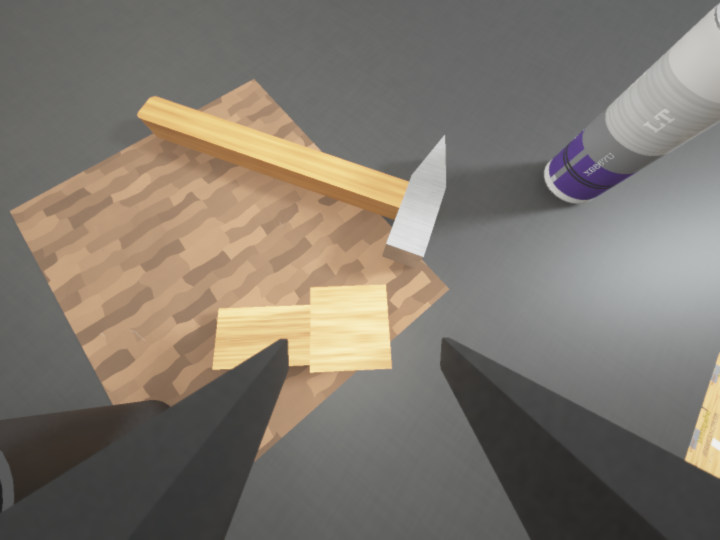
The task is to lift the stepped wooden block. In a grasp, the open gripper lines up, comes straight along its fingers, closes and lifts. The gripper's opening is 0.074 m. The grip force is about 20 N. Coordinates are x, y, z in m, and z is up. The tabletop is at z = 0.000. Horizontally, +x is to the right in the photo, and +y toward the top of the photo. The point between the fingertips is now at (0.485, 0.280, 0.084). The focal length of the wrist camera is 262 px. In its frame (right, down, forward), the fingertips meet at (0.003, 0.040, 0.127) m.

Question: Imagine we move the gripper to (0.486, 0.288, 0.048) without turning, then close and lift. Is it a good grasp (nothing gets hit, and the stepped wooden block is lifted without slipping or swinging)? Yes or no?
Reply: Yes
